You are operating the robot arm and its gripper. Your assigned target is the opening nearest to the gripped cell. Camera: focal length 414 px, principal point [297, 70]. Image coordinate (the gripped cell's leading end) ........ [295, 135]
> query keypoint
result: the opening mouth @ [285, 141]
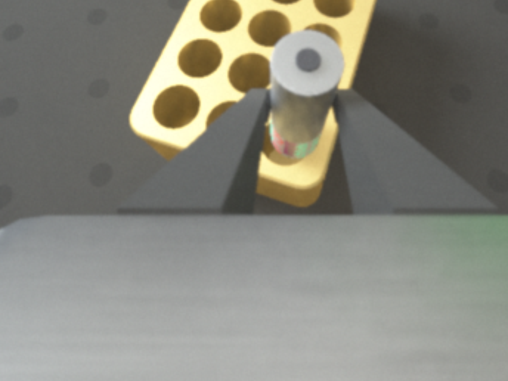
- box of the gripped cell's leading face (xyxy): [271, 112, 319, 158]
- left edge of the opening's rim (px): [260, 142]
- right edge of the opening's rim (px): [310, 139]
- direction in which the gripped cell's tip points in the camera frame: [-0.06, 0.44, 0.90]
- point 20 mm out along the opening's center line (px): [284, 126]
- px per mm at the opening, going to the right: 2.3
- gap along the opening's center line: 0.0007 m
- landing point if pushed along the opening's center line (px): [295, 135]
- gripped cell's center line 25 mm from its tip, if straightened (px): [295, 115]
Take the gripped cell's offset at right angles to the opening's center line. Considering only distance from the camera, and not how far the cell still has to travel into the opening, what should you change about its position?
Move it closer to the camera
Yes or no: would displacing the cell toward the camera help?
Yes
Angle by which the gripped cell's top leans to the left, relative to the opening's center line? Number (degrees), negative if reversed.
-3
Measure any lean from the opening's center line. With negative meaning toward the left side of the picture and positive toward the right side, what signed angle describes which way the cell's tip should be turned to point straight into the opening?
+3°
